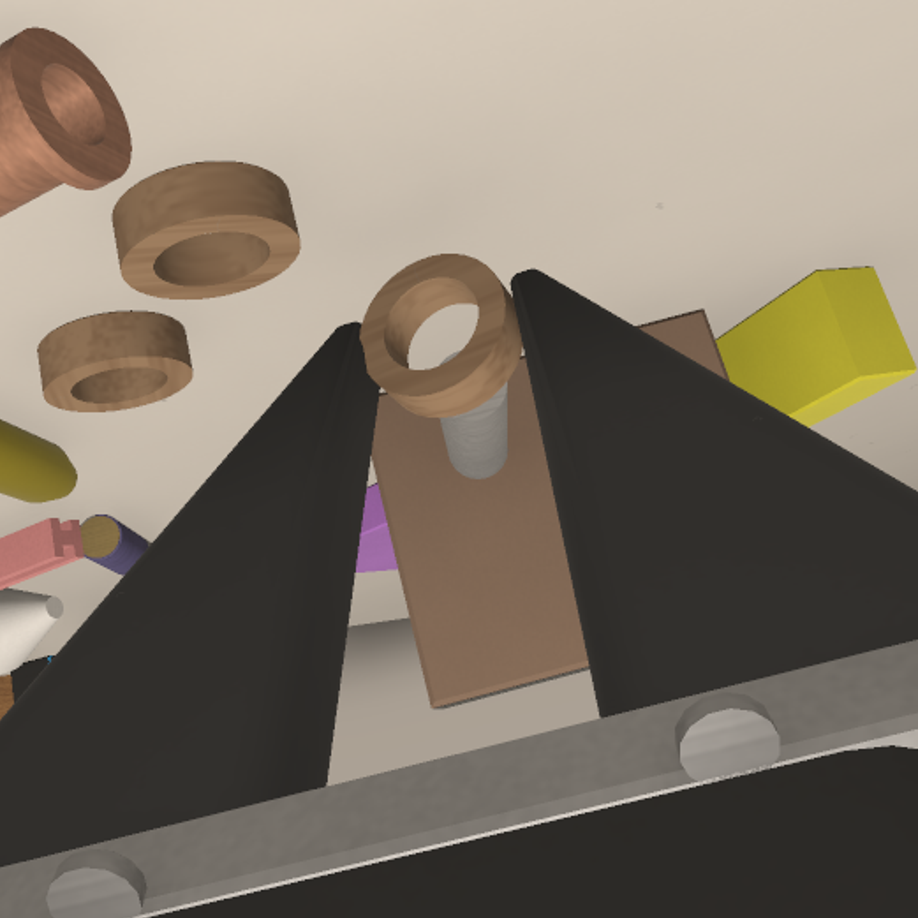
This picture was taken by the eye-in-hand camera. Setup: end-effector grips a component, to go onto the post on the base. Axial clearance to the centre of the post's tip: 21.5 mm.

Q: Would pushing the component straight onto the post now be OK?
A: Not yet. Tilt the component's rear end 20° to the right and 13° nearer to the camera, pivoting on its leading end. Move the component 1.7 mm to the right and 1.1 mm further from the camera. Then push it straight on.
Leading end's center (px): [453, 347]
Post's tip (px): [469, 384]
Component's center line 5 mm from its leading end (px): [437, 330]
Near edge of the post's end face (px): [474, 420]
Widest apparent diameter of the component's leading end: 155 px
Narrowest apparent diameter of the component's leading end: 122 px
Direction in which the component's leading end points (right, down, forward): [0.42, 0.45, 0.79]
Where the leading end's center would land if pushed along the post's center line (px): [460, 392]
